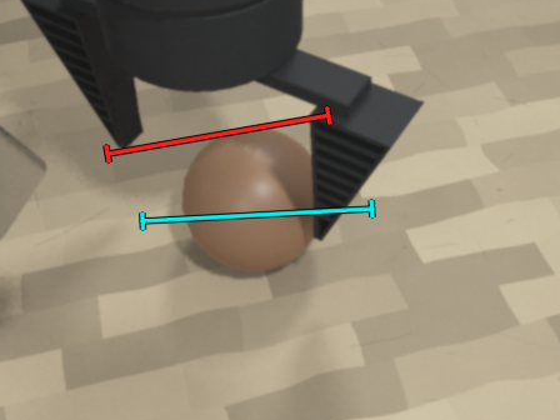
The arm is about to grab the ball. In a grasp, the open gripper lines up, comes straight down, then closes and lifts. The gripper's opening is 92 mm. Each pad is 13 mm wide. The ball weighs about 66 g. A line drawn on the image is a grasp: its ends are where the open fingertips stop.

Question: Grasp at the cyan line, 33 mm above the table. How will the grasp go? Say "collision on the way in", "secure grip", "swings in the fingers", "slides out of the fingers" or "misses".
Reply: secure grip
